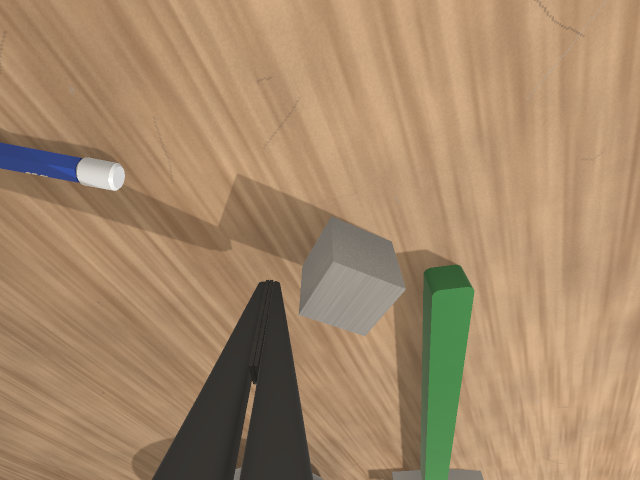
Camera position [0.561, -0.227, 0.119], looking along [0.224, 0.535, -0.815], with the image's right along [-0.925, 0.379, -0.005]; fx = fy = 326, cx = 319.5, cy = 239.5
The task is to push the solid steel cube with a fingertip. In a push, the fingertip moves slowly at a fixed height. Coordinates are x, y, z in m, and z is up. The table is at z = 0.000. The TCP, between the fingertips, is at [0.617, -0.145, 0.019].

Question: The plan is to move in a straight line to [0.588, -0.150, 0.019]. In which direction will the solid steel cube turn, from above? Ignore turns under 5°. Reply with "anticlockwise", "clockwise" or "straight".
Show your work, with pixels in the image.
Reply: The push goes from [270, 289] to [329, 261].
In the image, it goes mostly right.
The center of mass is at [348, 276]. Projected to the push's height, it's at [348, 281].
The push's line passes above the center of mass.
Pushing right, above the center of mass, turns it clockwise.
Answer: clockwise
